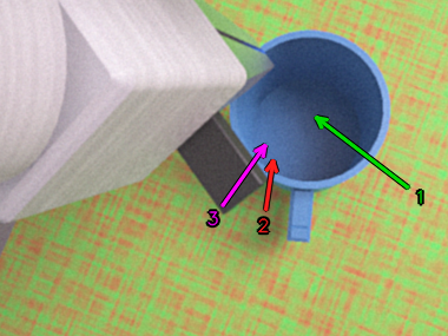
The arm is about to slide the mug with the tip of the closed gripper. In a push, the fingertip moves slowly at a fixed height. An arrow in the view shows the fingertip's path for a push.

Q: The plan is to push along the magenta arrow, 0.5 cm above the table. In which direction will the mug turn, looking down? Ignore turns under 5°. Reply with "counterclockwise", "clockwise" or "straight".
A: clockwise
